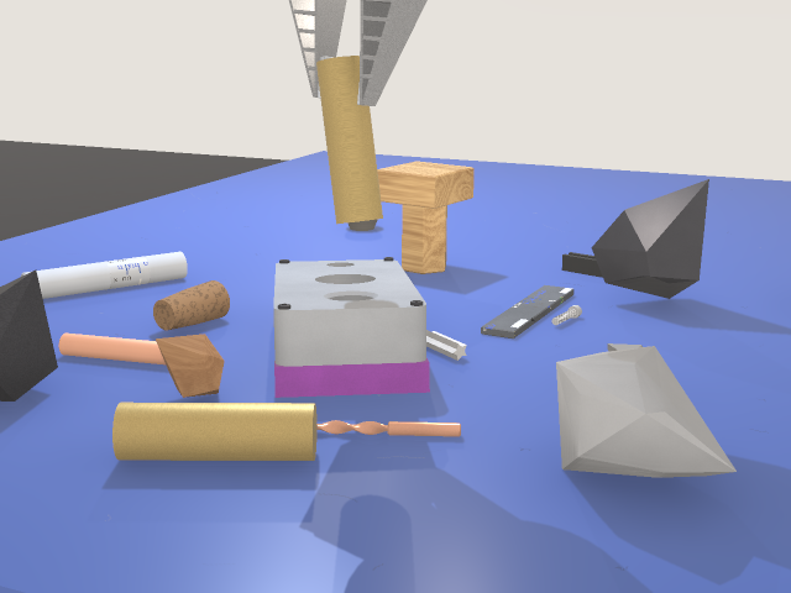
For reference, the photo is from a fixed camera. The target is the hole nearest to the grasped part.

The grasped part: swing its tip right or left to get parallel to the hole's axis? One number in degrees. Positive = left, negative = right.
6
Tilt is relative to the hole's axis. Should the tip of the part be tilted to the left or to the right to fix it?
The tip should be tilted to the left.
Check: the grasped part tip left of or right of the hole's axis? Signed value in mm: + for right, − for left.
5
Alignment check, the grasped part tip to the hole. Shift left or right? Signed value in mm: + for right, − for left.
-5
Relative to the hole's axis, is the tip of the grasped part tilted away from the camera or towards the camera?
towards
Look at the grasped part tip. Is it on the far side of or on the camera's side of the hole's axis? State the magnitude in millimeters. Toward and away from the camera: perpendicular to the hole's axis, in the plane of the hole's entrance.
Hard to tell from this view: probably between 5 mm to the camera's side and 11 mm to the far side. I'd look again from closer, or from another side.
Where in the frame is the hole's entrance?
(350, 295)
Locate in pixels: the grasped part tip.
(359, 221)
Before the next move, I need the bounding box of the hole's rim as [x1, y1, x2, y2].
[327, 291, 374, 300]
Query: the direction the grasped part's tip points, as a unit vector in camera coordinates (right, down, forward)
[0.12, 0.99, 0.08]
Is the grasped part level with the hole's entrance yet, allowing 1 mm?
no
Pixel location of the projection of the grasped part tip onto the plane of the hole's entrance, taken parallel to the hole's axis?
(360, 294)
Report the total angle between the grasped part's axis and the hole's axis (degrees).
9°
